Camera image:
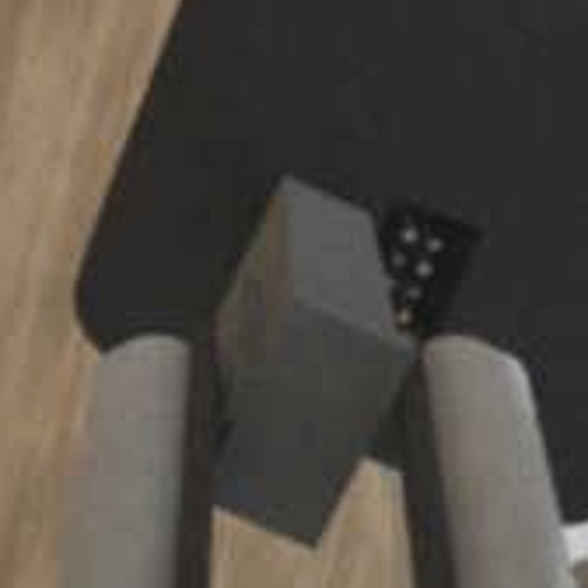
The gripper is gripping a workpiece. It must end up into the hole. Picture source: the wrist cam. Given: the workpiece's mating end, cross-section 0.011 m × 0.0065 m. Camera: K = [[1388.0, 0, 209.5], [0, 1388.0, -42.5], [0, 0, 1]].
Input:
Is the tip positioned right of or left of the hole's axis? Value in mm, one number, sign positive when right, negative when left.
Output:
-7.9

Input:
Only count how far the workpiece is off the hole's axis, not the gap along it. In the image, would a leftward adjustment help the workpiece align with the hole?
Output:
No

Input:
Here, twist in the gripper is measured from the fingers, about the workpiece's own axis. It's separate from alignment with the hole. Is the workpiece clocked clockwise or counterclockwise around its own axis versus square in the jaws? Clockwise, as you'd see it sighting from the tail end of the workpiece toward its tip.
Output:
Clockwise

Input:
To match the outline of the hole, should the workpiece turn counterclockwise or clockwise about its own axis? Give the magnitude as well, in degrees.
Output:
Counterclockwise, 3.6 deg

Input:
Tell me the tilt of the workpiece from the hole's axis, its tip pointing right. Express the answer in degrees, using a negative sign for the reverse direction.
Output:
-0.6

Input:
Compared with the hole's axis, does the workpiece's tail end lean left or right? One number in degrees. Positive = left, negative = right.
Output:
-0.6

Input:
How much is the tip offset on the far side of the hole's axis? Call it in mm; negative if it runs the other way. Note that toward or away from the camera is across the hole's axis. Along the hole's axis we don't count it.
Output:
-4.1

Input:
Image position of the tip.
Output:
(293, 261)

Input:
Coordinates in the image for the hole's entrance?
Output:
(408, 284)

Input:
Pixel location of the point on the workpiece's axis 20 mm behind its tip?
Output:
(303, 389)

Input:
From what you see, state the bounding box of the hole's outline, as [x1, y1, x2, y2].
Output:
[333, 196, 484, 370]

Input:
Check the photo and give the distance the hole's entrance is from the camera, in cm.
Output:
10.5 cm

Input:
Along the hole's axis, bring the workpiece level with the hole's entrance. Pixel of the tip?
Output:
(292, 246)

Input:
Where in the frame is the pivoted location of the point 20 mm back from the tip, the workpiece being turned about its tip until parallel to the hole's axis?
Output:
(299, 395)

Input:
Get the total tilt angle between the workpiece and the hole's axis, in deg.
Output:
1.1 deg
